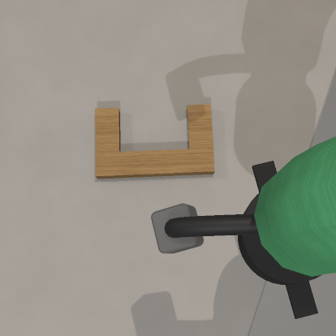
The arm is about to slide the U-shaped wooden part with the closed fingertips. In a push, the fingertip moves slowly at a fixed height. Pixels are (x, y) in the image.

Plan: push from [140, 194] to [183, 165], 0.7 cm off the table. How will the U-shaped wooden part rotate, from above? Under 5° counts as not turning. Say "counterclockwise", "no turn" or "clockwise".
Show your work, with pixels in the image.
In the image, it goes mostly right.
The center of mass is at [154, 148].
The push's line passes below the center of mass.
Pushing right, below the center of mass, turns it counterclockwise.
Answer: counterclockwise
